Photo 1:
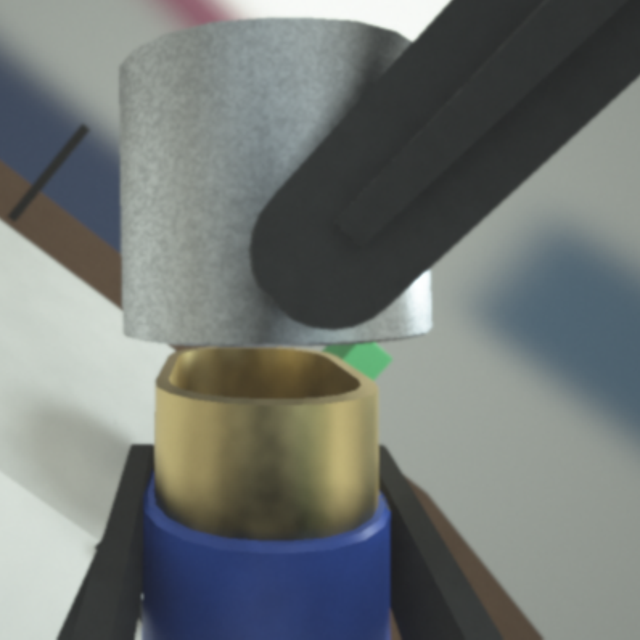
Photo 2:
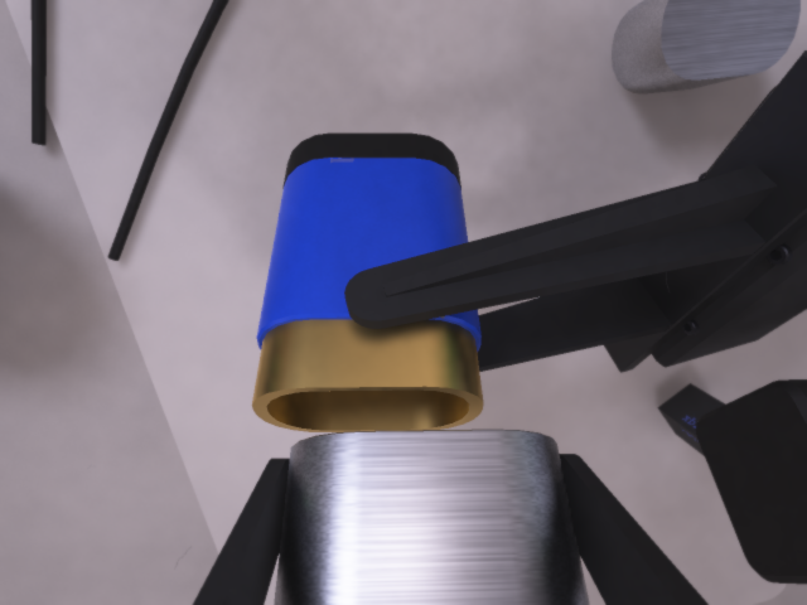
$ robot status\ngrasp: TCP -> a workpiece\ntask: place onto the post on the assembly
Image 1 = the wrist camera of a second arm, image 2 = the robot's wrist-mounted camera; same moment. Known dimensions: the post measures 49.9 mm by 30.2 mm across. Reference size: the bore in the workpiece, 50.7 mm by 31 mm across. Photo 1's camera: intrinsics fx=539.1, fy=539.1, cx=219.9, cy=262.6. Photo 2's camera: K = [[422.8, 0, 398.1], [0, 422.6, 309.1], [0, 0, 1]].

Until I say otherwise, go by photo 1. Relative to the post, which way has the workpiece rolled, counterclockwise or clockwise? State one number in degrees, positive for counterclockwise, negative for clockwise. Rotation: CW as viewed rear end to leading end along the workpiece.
0

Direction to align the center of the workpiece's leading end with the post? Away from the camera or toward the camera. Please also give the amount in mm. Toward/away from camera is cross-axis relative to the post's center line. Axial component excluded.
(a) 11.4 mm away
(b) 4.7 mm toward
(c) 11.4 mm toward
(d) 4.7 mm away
a

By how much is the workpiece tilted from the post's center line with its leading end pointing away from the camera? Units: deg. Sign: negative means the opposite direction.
0

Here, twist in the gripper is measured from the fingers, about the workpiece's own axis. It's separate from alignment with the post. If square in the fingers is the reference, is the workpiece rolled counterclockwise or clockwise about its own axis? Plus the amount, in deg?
0°

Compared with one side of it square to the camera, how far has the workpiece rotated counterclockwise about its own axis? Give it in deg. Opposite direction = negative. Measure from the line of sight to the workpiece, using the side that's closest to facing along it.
5

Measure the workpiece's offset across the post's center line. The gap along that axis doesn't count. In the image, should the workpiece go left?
Yes

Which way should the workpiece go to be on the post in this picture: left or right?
left

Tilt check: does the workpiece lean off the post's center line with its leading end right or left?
right
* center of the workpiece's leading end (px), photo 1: (263, 320)
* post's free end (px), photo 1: (258, 366)
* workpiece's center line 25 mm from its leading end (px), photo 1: (259, 139)
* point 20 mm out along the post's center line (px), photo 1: (258, 240)
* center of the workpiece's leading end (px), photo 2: (422, 451)
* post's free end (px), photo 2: (369, 412)
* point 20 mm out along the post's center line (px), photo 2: (367, 512)
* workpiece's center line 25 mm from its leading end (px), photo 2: (429, 592)
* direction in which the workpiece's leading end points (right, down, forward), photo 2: [-0.02, -0.86, 0.51]
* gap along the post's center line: 8.4 mm
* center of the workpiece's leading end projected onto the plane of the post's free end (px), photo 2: (420, 412)
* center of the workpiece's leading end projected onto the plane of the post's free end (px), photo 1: (263, 381)

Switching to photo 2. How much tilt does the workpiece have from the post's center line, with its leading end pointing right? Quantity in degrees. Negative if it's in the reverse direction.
0
